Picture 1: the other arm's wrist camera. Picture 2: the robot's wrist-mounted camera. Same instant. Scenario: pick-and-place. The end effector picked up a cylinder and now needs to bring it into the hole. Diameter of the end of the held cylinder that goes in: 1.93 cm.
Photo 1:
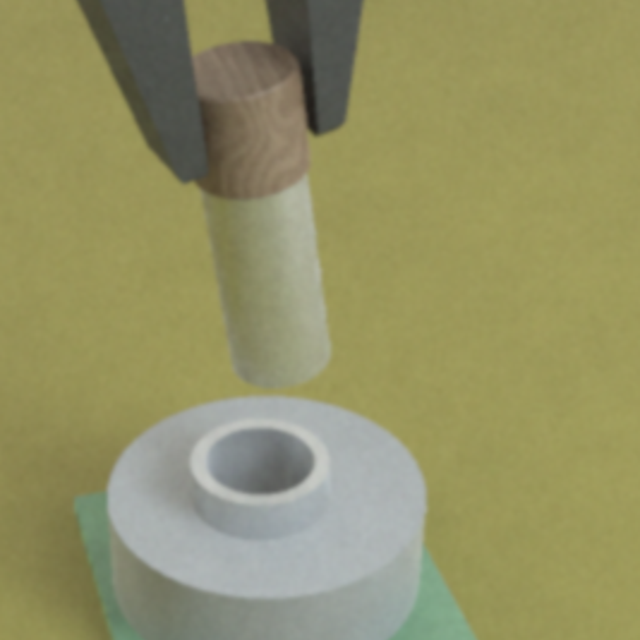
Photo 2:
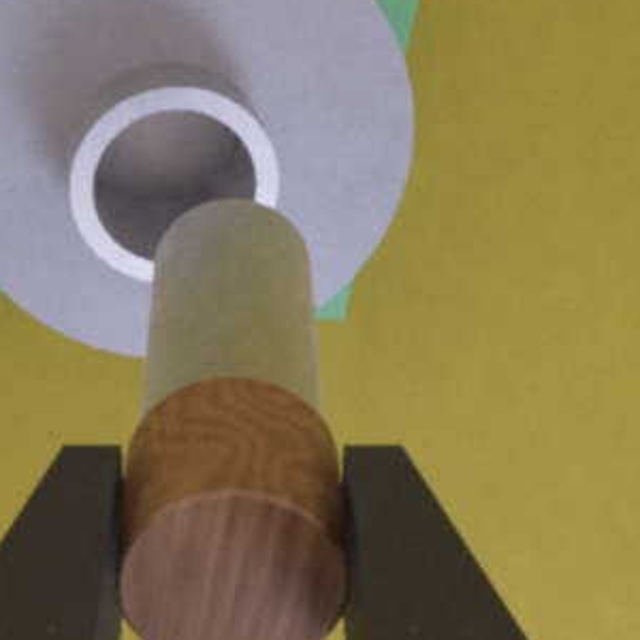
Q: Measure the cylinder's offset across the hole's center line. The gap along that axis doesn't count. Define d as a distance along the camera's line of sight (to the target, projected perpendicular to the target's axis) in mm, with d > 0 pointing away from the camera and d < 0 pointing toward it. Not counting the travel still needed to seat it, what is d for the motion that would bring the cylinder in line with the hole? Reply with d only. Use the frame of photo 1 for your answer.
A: -1.6

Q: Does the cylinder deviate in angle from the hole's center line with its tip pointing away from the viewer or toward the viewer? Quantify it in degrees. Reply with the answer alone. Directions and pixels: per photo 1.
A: away, 3 deg

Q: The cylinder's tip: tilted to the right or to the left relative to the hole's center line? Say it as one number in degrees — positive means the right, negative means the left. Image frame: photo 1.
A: 8

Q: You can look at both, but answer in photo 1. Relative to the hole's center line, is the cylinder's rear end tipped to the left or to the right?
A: left

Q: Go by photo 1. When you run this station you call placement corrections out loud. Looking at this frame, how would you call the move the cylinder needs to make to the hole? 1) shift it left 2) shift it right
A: 1

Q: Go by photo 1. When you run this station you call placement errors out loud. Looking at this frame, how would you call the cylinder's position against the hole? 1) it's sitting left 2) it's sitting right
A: 2
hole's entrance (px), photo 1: (260, 460)
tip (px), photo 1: (280, 356)
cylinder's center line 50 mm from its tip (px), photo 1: (246, 132)
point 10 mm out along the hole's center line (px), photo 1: (260, 420)
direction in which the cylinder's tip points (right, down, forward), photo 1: [0.11, 0.78, 0.62]
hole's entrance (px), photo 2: (175, 188)
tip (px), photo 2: (232, 271)
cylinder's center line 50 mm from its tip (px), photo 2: (232, 509)
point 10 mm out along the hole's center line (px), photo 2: (184, 221)
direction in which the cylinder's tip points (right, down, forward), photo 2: [0.00, -0.59, 0.81]
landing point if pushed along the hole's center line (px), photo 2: (206, 188)
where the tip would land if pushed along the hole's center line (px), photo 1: (279, 455)
